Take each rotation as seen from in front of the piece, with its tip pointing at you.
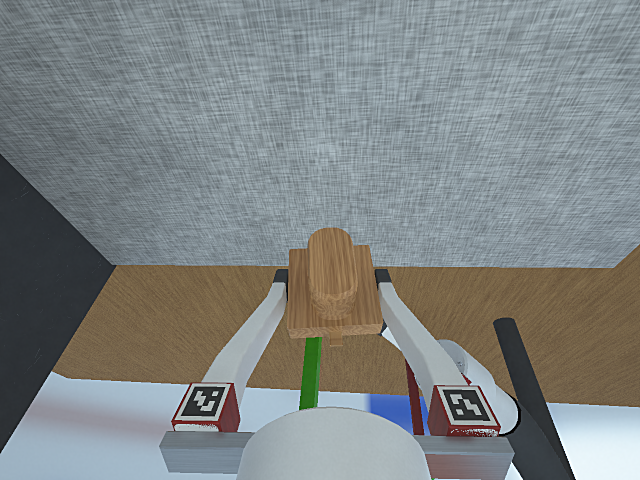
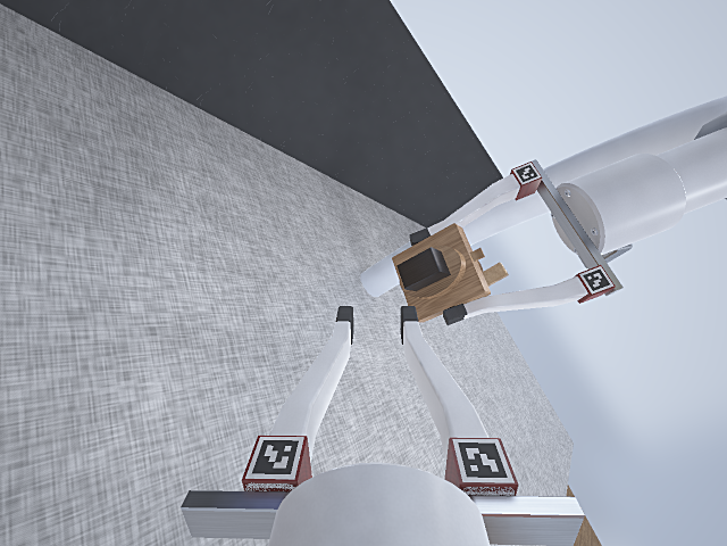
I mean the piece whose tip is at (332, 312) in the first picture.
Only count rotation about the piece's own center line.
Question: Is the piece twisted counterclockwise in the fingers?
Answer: No
